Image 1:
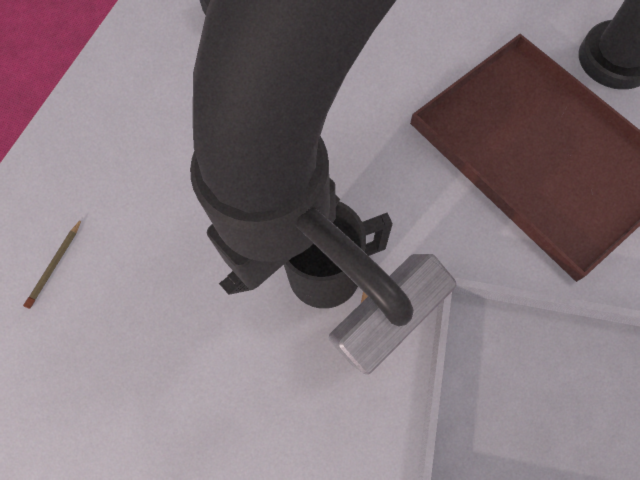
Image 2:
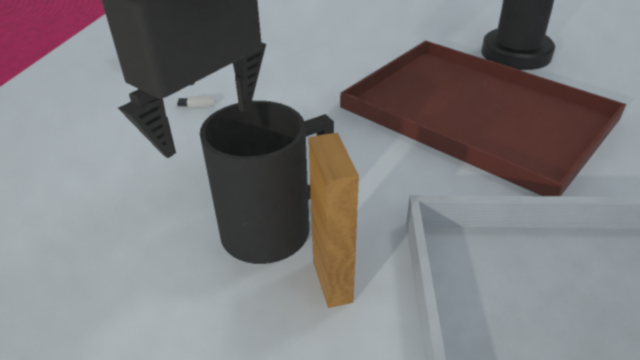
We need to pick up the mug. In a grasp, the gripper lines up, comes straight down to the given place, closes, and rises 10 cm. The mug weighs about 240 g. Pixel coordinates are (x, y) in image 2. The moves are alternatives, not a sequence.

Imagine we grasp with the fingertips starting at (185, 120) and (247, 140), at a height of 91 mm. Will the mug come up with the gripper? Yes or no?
Yes

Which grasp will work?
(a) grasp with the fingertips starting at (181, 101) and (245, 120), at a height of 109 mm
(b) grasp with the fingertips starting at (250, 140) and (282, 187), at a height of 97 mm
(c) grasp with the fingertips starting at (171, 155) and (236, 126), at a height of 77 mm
(b)

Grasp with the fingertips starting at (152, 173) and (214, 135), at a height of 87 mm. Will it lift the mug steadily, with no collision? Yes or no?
No

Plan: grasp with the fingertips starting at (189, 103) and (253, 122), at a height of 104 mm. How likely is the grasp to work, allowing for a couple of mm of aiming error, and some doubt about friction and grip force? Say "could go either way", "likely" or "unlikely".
could go either way

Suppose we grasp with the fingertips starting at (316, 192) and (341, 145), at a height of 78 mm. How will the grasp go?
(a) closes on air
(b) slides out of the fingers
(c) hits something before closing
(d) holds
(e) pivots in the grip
c
